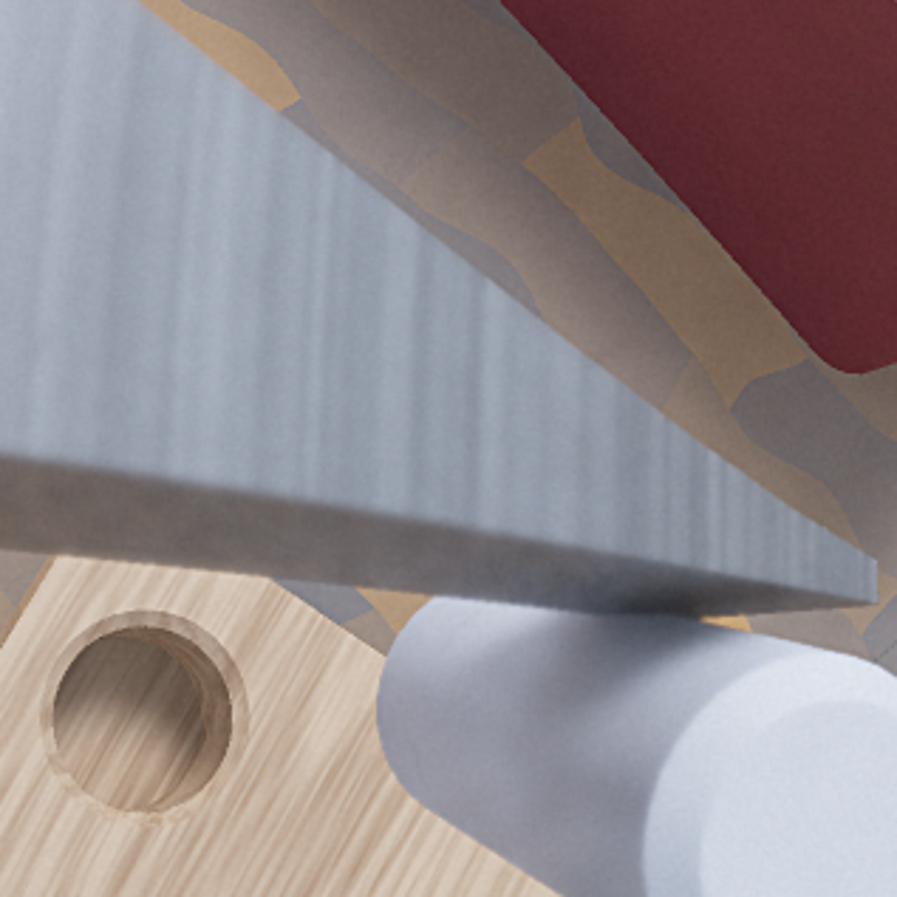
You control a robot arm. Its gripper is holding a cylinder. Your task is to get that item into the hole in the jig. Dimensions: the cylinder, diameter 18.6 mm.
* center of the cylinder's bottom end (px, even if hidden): (487, 698)
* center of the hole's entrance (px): (146, 719)
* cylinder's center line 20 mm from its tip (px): (600, 747)
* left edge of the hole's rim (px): (54, 718)
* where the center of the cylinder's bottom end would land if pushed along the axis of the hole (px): (275, 719)
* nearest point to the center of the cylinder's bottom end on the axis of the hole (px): (303, 695)

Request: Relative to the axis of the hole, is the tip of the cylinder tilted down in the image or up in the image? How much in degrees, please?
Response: 11 degrees up

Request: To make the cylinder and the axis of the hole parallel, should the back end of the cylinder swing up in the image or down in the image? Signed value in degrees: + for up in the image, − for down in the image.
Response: 11

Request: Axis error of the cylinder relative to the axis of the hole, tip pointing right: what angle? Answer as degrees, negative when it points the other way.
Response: 1

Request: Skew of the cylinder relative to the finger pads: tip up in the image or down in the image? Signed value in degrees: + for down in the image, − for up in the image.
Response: -12
